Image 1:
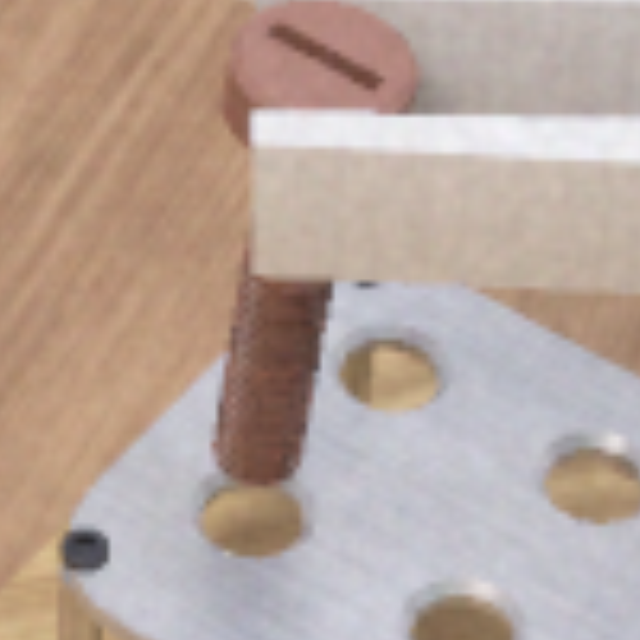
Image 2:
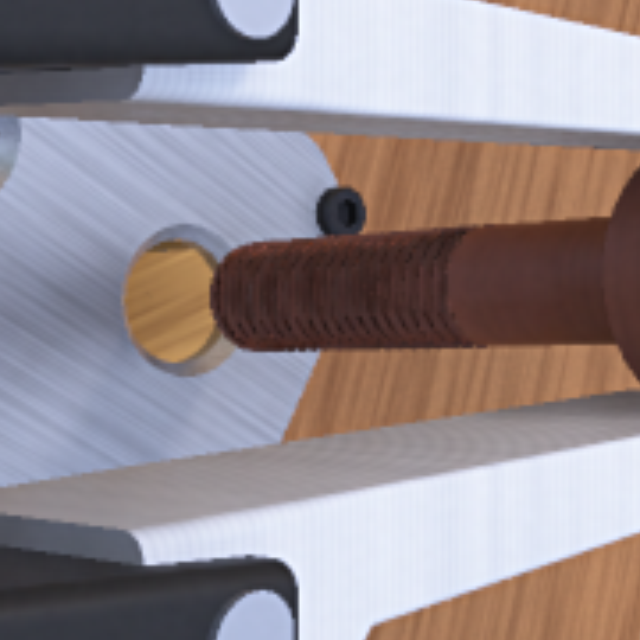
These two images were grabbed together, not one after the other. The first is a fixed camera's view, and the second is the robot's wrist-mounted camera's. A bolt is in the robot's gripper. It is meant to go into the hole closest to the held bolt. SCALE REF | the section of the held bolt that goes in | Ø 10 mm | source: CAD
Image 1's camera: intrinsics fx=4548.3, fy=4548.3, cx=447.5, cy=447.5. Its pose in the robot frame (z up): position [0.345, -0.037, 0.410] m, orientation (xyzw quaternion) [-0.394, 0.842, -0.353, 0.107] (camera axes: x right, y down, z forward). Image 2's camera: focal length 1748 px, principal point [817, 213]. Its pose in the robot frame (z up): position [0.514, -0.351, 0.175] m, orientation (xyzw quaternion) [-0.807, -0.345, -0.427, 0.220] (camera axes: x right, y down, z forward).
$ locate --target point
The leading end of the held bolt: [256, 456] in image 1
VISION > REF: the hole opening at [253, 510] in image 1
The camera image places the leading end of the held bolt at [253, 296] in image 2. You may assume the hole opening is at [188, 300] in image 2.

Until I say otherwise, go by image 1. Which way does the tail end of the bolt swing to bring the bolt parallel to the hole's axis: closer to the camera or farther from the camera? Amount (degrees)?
0°

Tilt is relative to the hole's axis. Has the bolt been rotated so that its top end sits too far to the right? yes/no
yes

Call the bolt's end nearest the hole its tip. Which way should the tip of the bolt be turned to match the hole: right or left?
Right
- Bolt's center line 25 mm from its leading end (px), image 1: [284, 294]
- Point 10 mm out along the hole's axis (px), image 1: [259, 448]
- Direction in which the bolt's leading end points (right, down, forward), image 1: [-0.15, 0.68, 0.72]
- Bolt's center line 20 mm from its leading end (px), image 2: [403, 289]
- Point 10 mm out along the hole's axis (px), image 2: [260, 296]
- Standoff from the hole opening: 8.7 mm
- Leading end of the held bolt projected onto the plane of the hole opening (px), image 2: [190, 300]
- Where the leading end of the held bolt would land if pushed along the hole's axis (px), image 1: [251, 510]

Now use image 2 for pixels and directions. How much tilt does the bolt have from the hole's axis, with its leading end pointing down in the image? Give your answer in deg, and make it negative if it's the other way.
0
